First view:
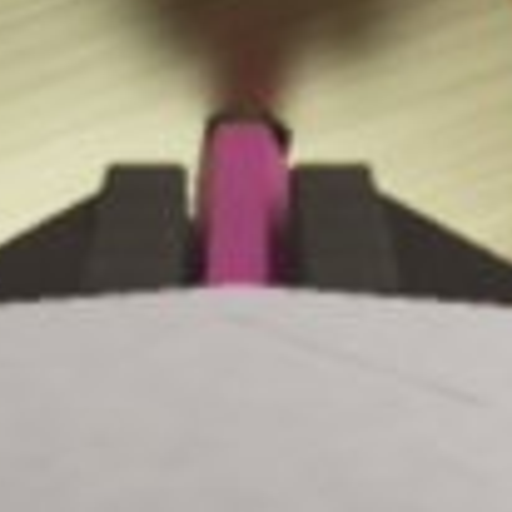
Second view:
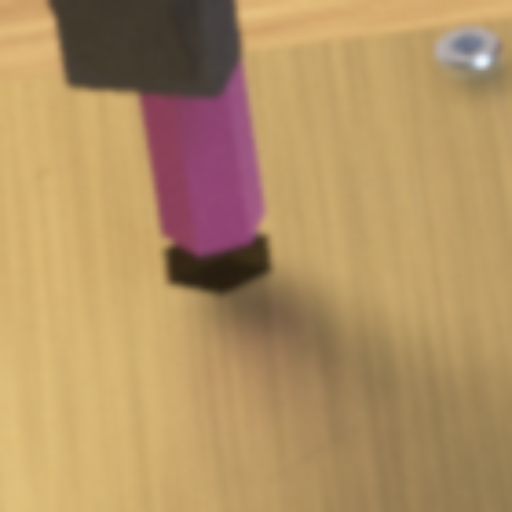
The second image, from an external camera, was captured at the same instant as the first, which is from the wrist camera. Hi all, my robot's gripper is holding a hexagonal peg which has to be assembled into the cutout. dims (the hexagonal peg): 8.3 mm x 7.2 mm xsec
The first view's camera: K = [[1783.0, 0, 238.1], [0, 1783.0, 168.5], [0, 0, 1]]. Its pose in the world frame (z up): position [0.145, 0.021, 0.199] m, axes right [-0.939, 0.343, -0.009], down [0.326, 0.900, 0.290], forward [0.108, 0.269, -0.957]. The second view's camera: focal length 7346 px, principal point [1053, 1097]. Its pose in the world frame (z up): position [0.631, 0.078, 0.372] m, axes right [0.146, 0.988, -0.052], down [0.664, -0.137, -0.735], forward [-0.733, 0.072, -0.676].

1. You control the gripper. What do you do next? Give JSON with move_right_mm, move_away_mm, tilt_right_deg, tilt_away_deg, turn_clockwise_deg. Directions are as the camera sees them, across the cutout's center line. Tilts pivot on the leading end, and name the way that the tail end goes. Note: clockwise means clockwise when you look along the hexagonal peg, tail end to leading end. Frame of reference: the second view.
{"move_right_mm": -0.1, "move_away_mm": 0.4, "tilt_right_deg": 0, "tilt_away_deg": 0, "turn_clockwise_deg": -20}
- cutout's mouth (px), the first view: [245, 148]
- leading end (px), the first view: [241, 161]
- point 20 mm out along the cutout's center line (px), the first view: [243, 216]
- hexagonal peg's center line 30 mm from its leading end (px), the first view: [238, 274]
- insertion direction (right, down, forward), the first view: [0.01, -0.29, 0.96]
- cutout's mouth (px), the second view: [218, 259]
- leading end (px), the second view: [214, 225]
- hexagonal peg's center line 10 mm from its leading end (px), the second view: [197, 118]
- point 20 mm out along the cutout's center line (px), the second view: [184, 43]
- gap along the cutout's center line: 3.4 mm
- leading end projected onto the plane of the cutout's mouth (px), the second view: [219, 261]
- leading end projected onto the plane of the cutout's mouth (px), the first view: [241, 150]
